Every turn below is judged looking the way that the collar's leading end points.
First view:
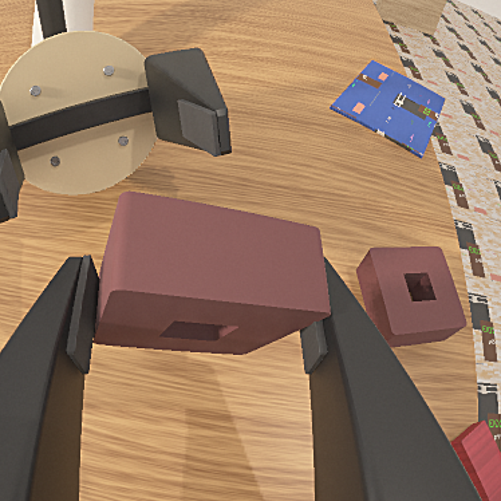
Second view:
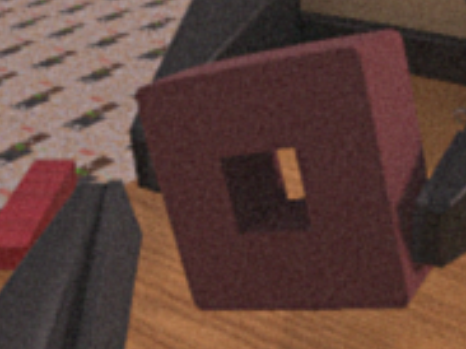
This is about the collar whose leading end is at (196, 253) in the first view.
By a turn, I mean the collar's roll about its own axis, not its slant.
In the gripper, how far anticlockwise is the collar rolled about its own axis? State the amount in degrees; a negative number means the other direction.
-19
